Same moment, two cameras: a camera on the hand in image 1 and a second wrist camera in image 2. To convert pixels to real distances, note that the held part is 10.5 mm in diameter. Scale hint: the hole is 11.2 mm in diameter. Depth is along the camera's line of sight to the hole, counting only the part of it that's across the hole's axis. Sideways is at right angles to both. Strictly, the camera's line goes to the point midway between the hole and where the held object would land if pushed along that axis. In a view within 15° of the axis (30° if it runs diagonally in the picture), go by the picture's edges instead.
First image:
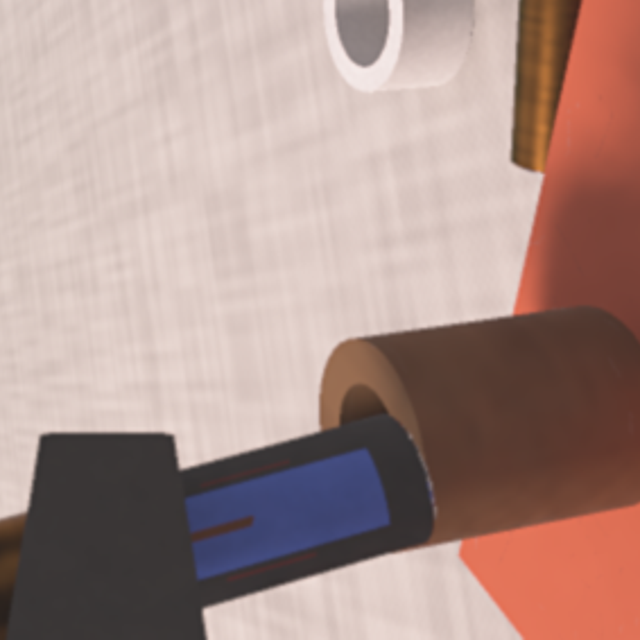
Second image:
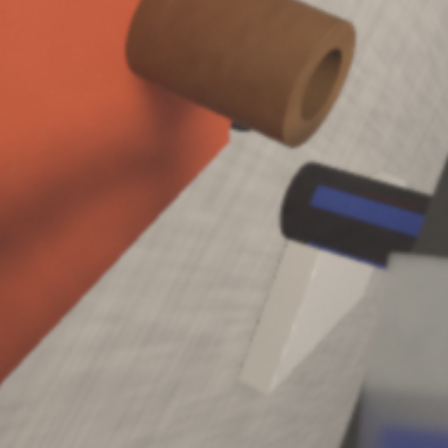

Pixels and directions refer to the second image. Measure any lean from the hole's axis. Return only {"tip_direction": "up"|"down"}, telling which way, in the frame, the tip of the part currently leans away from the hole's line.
{"tip_direction": "down"}
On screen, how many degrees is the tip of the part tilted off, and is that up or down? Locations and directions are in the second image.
8°, down
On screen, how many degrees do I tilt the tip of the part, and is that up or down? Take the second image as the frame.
8°, up
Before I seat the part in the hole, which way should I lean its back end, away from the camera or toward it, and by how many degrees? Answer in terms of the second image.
Away from the camera, by 6 degrees.
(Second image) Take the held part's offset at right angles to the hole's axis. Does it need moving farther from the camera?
Yes.
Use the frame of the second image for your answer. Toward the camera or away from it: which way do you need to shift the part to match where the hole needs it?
Away
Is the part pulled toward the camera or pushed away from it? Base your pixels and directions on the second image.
pulled
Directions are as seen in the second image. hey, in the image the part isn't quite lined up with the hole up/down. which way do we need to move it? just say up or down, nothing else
up
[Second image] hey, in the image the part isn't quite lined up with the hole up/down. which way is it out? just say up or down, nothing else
down
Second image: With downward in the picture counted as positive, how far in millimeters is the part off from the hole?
+15.2 mm
